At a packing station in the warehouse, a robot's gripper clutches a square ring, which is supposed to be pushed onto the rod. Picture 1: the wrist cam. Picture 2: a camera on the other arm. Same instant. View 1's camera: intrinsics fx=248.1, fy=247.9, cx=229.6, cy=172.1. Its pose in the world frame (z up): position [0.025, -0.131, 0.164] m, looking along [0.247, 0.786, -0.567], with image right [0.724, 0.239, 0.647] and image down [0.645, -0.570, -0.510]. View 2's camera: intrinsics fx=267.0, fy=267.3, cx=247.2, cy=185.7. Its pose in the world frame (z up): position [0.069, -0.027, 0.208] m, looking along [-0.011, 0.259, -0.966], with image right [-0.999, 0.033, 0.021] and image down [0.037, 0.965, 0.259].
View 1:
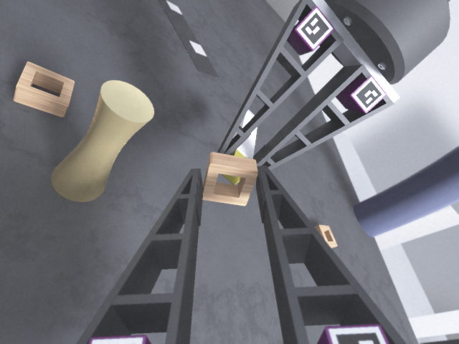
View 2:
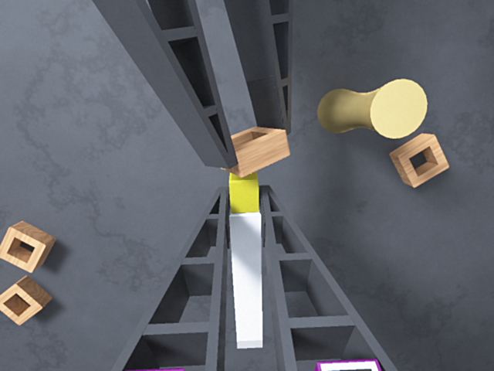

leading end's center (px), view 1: (228, 173)
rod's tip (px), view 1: (233, 173)
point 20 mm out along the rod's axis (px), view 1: (229, 188)
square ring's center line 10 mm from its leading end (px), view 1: (229, 183)
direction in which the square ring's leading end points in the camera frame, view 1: [-0.03, -0.61, 0.79]
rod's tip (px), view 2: (243, 175)
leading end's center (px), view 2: (251, 160)
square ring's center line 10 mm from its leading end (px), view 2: (247, 142)
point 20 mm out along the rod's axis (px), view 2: (242, 138)
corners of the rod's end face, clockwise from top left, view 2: (231, 171), (255, 170), (256, 179), (230, 180)
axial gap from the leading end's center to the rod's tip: 8.6 mm
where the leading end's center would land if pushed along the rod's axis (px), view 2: (252, 176)
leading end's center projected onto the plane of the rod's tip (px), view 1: (230, 167)

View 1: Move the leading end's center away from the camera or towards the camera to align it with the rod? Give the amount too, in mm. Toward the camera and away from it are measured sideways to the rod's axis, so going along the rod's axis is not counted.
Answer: away, 3.7 mm

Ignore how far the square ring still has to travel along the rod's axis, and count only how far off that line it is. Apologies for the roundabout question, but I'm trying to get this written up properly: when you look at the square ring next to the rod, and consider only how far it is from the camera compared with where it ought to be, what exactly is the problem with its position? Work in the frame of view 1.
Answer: It's too close to the camera

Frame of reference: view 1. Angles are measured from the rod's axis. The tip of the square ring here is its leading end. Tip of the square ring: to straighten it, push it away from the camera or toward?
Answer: Away

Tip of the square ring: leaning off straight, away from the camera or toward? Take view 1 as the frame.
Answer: Toward

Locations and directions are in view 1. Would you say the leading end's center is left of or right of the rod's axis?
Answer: left

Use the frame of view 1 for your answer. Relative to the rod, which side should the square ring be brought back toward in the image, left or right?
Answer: Right

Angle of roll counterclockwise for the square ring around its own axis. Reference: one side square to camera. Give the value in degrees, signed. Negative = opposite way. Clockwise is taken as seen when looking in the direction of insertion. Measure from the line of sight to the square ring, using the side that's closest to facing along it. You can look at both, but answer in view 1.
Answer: -14.8

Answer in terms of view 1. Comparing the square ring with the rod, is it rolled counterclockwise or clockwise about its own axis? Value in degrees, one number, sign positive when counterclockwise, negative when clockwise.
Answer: 29.3

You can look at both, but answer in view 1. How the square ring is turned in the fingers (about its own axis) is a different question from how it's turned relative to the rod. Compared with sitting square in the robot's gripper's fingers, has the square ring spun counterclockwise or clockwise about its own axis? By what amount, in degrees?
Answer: clockwise, 15.0°

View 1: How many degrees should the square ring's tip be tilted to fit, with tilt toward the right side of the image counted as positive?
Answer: 11.1°

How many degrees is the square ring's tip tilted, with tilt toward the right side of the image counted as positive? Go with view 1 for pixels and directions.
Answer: -11.1°
